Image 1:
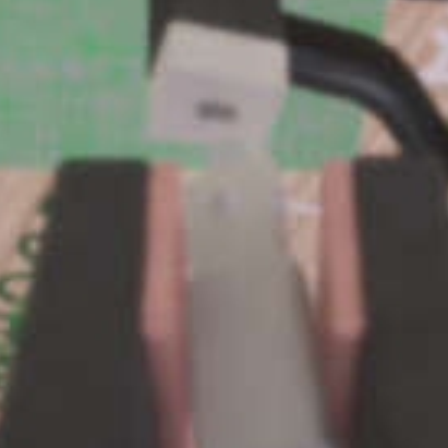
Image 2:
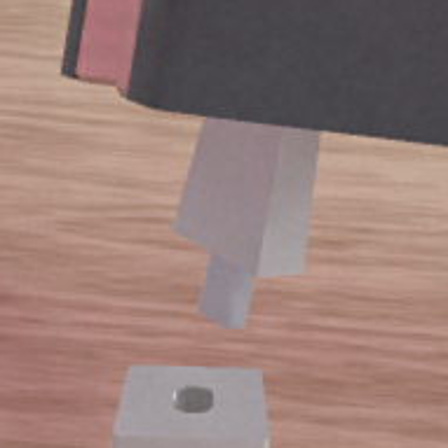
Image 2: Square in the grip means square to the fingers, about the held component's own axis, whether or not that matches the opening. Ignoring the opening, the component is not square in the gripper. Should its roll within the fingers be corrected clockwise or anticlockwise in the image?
Clockwise
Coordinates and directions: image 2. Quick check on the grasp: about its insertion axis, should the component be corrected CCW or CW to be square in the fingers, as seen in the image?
CW
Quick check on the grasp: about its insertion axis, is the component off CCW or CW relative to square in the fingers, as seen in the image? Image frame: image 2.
CCW
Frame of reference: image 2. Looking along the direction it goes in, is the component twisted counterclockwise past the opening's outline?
Yes.
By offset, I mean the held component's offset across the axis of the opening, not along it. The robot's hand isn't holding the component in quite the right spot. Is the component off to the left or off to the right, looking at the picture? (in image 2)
It's off to the right.
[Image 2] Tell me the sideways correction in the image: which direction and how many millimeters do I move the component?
Left, 1.5 mm
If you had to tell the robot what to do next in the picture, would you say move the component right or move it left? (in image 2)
I'd say move it left.
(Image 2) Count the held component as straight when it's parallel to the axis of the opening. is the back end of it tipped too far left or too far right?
right
